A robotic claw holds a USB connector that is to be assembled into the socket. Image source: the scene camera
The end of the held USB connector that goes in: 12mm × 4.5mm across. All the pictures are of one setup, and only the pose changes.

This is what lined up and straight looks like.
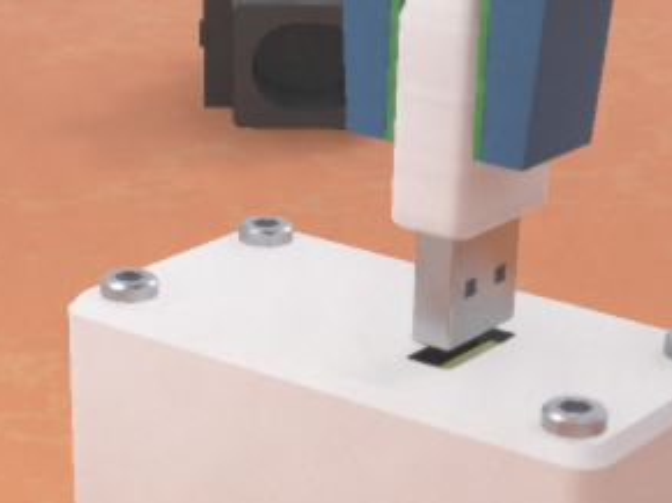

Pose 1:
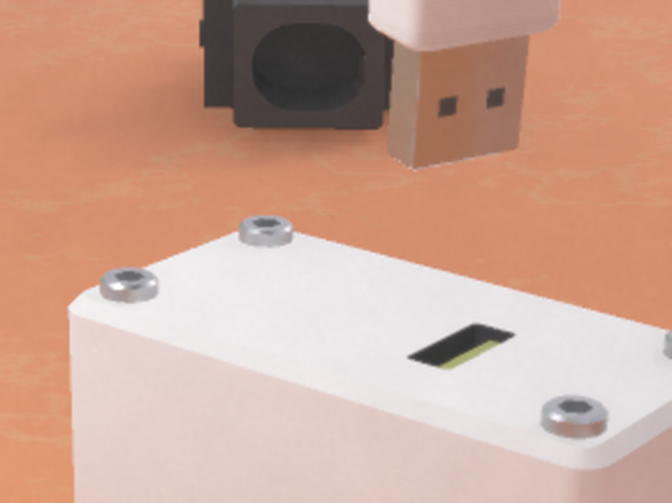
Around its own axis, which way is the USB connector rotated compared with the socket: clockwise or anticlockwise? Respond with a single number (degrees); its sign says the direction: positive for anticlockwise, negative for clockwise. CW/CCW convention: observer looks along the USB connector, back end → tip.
-22
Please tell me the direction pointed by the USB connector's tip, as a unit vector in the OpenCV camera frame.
[-0.05, 0.84, 0.54]

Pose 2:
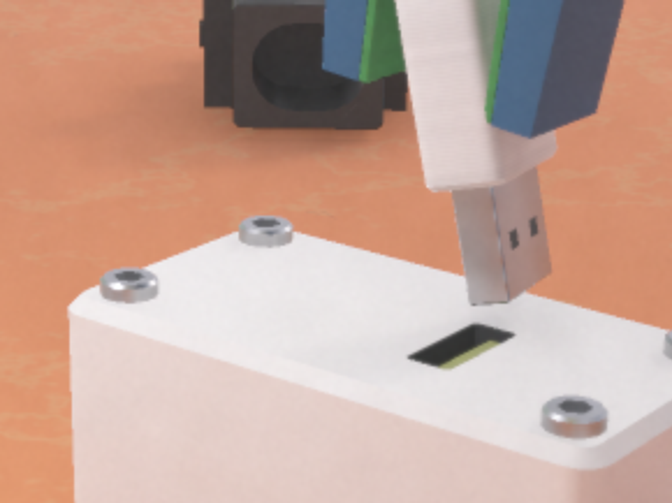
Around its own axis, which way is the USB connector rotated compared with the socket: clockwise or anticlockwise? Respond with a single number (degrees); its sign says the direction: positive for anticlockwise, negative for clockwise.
10
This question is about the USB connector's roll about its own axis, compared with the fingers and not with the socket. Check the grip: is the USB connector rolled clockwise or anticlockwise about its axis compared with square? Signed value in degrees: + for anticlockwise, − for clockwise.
10
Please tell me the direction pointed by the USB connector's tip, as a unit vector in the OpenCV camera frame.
[0.18, 0.93, 0.31]

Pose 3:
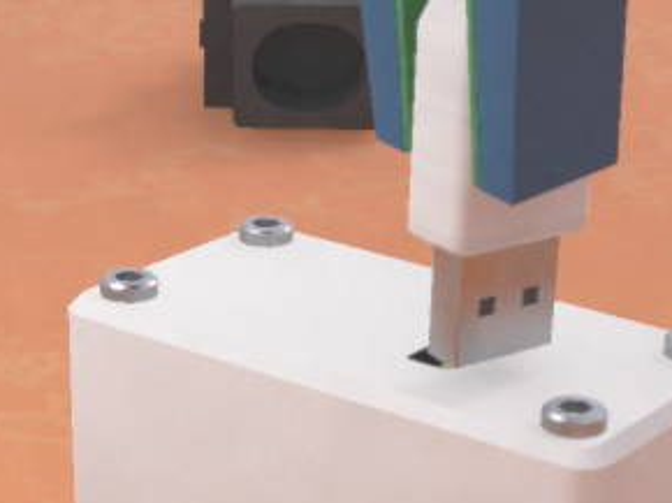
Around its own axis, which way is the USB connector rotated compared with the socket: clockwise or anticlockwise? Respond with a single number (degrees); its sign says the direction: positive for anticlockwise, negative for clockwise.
-18
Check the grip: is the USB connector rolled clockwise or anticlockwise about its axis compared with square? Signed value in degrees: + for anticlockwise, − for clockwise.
0
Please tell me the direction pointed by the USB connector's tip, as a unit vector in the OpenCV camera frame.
[-0.03, 0.88, 0.47]

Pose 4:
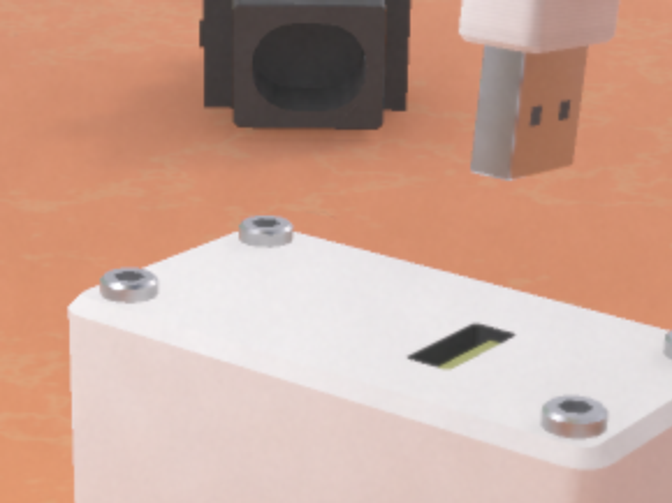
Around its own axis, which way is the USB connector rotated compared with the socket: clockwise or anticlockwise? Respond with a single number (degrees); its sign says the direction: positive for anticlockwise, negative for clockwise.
1
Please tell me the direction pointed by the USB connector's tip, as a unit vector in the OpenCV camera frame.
[-0.09, 0.92, 0.37]

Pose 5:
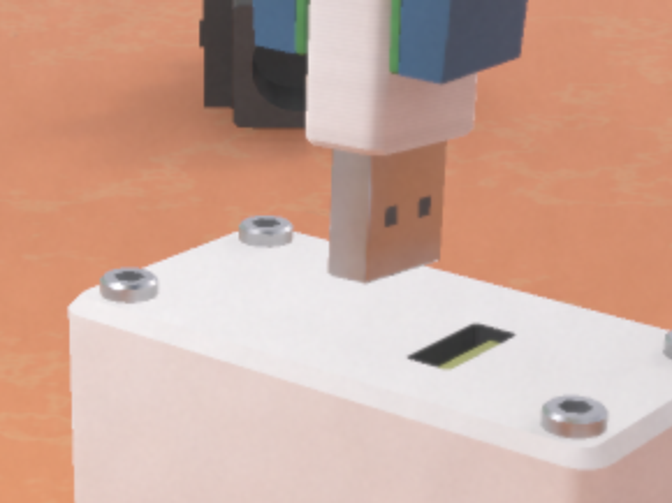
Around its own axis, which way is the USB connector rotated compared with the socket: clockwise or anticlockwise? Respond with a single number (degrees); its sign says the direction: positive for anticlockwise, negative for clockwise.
0
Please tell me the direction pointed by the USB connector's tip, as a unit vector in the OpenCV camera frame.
[-0.03, 0.93, 0.37]

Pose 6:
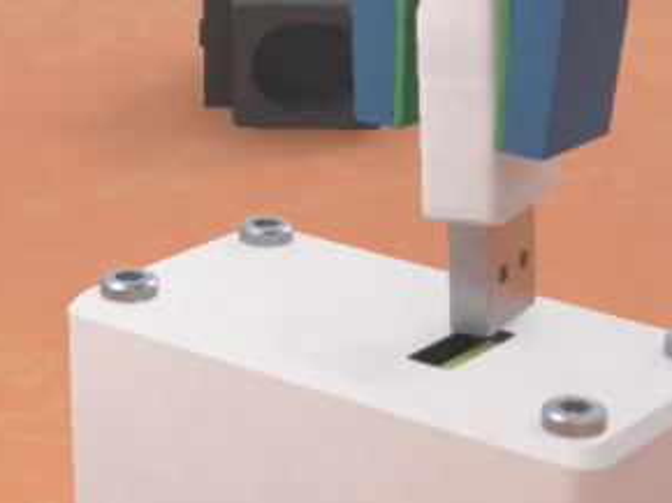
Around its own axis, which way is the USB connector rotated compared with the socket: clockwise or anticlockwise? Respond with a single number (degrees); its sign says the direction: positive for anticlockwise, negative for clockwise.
9
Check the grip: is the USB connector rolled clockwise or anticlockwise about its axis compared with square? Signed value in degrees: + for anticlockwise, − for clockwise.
9
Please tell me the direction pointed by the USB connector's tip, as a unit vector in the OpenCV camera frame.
[0.05, 0.91, 0.41]

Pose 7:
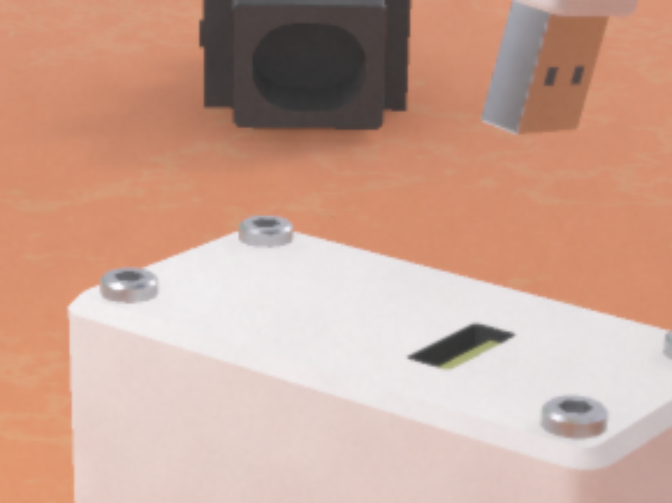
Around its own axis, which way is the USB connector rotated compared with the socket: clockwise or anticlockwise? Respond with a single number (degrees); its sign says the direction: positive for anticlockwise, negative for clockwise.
0
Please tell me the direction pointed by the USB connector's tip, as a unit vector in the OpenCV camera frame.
[-0.23, 0.89, 0.38]
